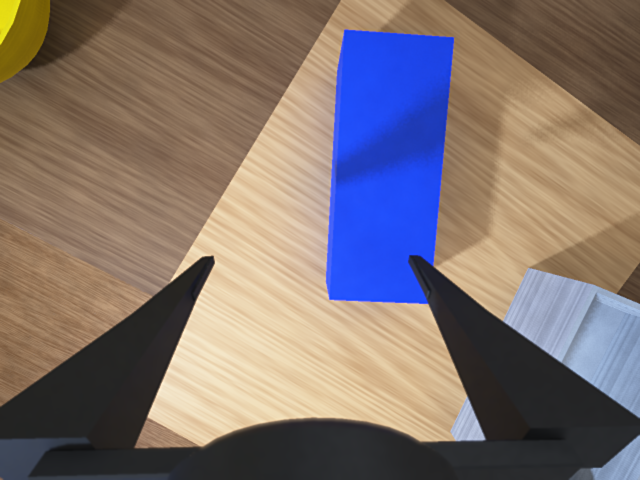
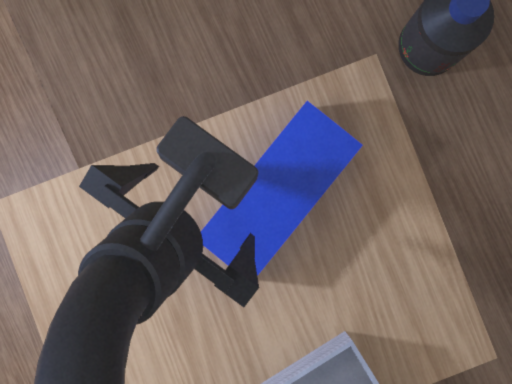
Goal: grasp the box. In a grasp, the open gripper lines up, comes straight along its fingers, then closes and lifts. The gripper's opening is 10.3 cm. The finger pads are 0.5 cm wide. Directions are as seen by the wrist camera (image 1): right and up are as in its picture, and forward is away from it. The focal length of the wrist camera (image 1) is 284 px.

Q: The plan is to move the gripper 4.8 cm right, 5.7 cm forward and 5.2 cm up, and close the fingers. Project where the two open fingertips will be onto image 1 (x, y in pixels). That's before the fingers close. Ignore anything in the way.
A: (309, 181) and (449, 182)

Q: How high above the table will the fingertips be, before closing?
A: 3.2 cm

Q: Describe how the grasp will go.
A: It's held firmly, and lifts cleanly.

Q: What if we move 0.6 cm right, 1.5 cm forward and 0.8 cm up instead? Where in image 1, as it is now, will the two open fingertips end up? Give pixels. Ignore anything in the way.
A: (234, 243) and (410, 243)

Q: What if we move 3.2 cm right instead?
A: (274, 259) and (467, 258)

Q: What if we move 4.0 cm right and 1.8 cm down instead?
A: (289, 293) and (482, 291)

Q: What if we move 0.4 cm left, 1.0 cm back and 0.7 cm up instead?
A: (198, 246) and (406, 246)
